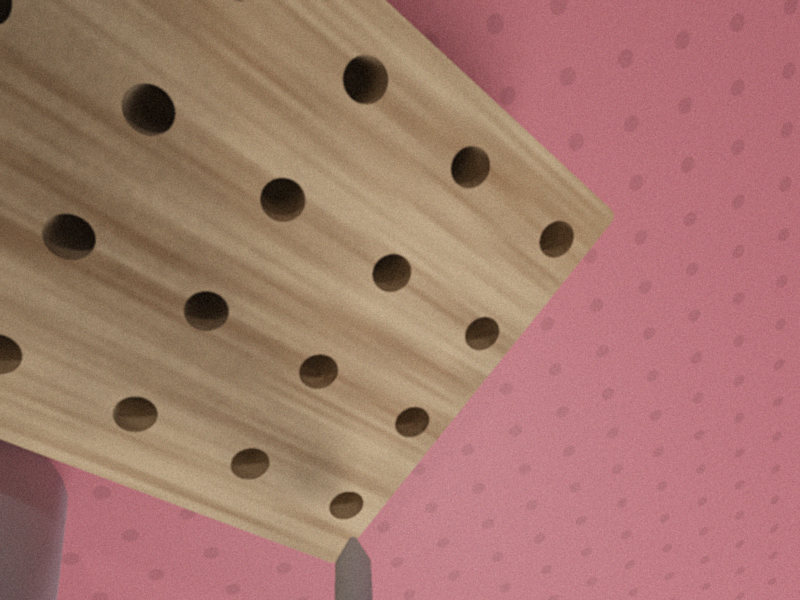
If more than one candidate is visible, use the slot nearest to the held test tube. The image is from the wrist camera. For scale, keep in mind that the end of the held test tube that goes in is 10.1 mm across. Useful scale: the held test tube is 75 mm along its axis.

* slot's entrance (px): [346, 505]
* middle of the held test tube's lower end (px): [352, 540]
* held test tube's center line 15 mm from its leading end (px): [353, 581]
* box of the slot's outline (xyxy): [329, 491, 363, 519]
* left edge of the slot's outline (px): [329, 510]
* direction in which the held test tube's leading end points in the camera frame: [-0.09, -0.34, 0.93]
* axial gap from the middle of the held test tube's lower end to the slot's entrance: 11.7 mm
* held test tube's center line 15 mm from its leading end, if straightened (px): [362, 581]
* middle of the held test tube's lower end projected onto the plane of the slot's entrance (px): [346, 512]

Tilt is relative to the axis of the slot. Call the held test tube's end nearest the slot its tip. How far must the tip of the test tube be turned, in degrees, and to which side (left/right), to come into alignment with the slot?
9 degrees, left

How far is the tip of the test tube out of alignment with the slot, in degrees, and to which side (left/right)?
9 degrees, right

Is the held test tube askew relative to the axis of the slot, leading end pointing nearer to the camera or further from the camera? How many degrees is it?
further, 3 degrees

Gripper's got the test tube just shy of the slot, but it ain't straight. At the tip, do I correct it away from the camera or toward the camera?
Toward

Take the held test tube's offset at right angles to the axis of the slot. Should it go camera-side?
Yes.

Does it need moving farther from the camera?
No.
